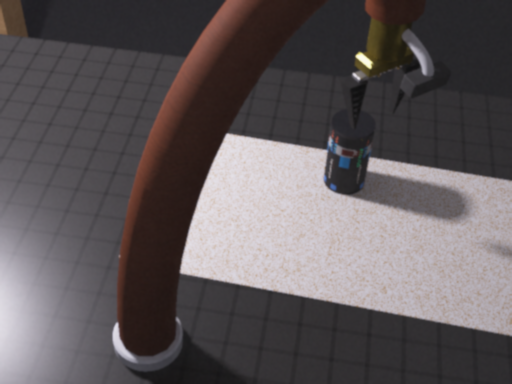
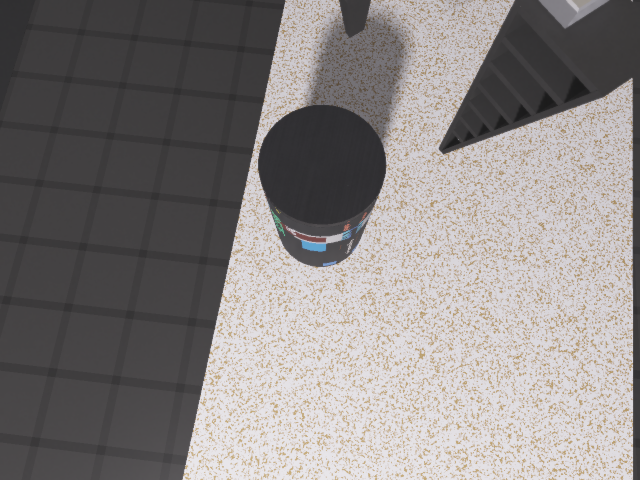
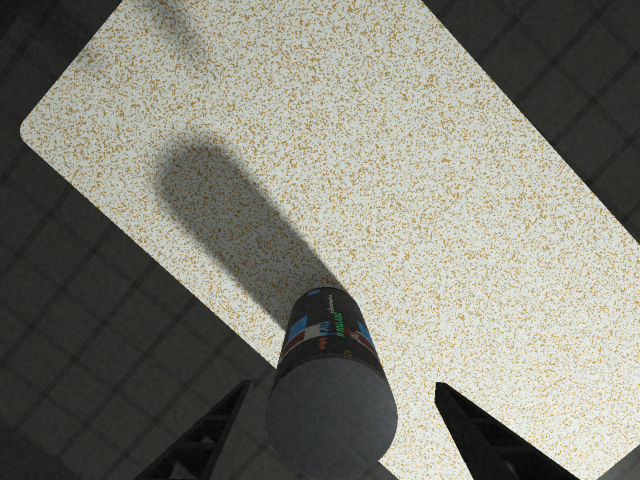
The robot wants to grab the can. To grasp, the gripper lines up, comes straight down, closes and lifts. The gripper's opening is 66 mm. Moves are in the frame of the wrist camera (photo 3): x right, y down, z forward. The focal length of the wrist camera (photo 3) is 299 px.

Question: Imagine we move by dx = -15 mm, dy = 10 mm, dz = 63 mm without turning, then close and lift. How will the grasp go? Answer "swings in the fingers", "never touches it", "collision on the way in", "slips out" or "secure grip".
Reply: collision on the way in

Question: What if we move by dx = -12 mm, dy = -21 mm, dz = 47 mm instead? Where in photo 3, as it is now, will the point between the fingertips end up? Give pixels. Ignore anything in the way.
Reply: (313, 305)

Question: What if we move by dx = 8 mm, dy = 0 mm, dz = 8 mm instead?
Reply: (362, 380)
